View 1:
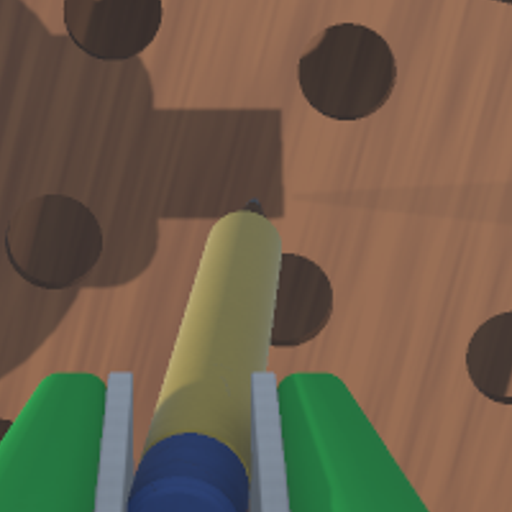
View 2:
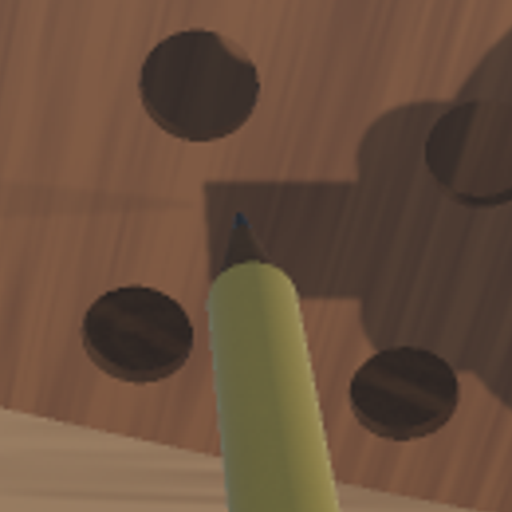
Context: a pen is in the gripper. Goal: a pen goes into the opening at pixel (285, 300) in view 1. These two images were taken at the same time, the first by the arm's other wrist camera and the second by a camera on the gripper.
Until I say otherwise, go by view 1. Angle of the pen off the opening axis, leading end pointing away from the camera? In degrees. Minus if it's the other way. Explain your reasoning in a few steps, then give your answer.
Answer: Leading end at [254, 201]
50 mm back along its center line: [230, 310]
If it were straight, that would be at [271, 296]
The difference has a component of 6.2 px further from the camera
At about 8.04 px/mm, that's 6.2 / 8.04 = 0.8 mm
Its tail end leans asin(0.8 / 50) = 1° that way, so its leading end points nearer to the camera
So: -1

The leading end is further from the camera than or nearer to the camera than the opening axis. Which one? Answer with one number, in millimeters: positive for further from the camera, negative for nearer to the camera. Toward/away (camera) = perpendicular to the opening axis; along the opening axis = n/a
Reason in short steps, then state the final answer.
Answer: View 1: leading end at [254, 201], opening at [285, 300]
View 2: leading end at [239, 216], opening at [198, 86]
Let g be the gap along the axis, d the offset away from view 1's camera, and s the offset to the right in view 1
s ≈ -1.7 mm
In view 1 it looks -15.6 mm out along the axis: 0.3 g + 0.95 d + 0.01 s = -15.6
In view 2 it looks 15.6 mm out along the axis: 0.38 g - 0.86 d + 0.33 s = 15.6
Solving: g = 3.2 mm, d = -17.4 mm
So: -17.4

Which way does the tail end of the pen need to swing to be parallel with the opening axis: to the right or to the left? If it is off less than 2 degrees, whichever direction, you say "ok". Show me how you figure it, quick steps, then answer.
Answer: Leading end at [254, 201]
50 mm back along its center line: [230, 310]
If it were straight, that would be at [271, 296]
The difference has a component of 42.8 px to the left
At about 8.25 px/mm, that's 42.8 / 8.25 = 5.2 mm
Its tail end leans asin(5.2 / 50) = 6° that way, so its leading end points to the right
So: Right
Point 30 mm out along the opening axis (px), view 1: [298, 365]
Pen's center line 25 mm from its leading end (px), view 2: [252, 305]
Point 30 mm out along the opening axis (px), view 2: [182, 189]
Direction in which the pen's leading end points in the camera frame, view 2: [-0.10, -0.38, 0.92]
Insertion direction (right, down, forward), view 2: [0.00, -0.42, 0.91]
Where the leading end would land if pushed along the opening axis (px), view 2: [240, 205]
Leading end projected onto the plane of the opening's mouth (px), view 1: [253, 196]

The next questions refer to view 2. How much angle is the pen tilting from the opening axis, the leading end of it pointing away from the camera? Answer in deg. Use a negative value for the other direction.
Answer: 3

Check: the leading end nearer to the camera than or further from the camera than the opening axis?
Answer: Further

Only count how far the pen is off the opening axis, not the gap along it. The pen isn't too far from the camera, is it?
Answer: Yes, it is.
